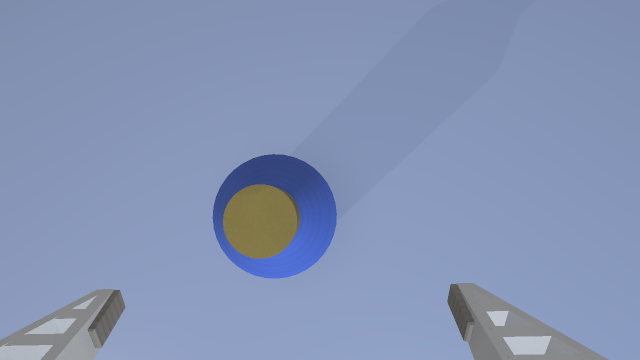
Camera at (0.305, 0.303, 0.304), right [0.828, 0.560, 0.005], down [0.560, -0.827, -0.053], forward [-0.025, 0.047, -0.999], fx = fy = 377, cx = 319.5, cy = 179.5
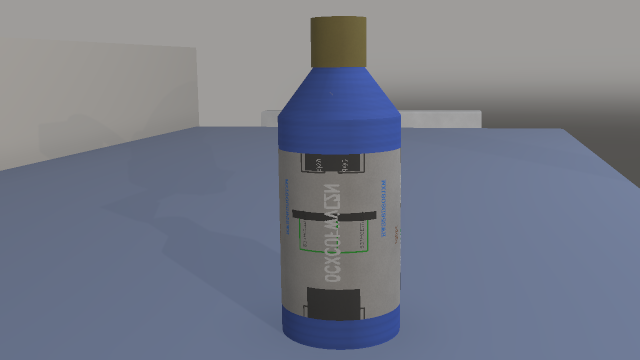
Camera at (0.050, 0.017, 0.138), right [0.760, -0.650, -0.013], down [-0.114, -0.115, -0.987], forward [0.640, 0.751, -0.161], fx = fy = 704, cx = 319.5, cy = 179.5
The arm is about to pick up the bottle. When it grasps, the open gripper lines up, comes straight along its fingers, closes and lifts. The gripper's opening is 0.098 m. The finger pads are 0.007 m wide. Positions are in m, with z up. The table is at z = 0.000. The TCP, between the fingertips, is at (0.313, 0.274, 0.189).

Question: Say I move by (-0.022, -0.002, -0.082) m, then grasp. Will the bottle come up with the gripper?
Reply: Yes

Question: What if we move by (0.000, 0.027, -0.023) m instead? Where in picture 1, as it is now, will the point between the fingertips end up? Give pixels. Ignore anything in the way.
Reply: (333, 218)

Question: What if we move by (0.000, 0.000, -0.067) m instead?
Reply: (298, 259)

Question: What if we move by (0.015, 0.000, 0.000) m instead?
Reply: (326, 322)
